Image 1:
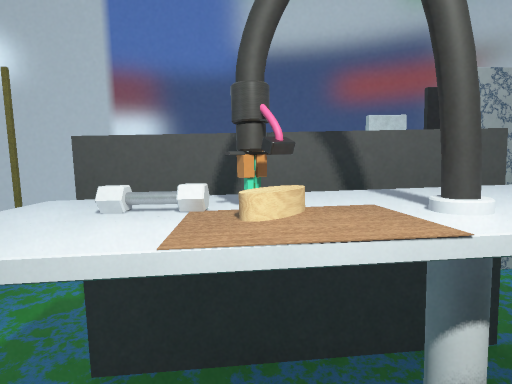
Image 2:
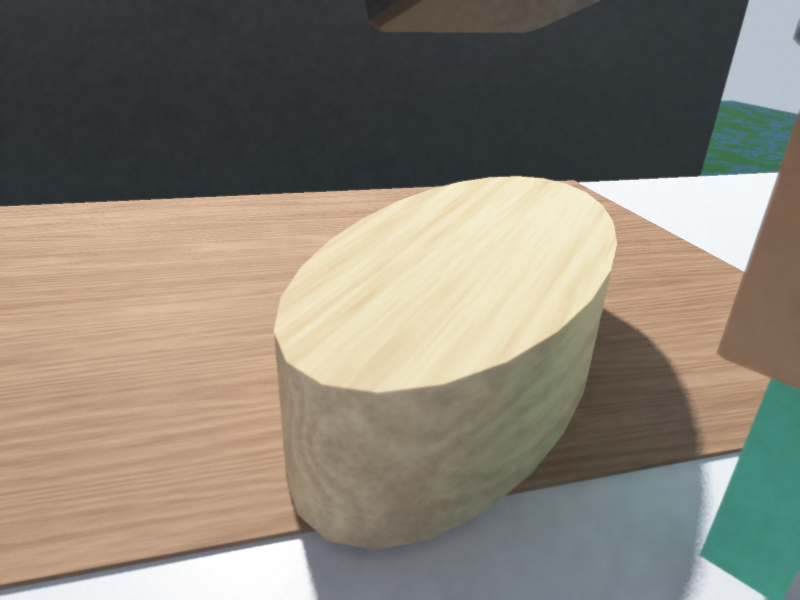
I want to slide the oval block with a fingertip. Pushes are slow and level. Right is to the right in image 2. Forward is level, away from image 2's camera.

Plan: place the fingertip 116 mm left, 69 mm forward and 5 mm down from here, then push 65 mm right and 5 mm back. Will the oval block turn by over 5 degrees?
Yes
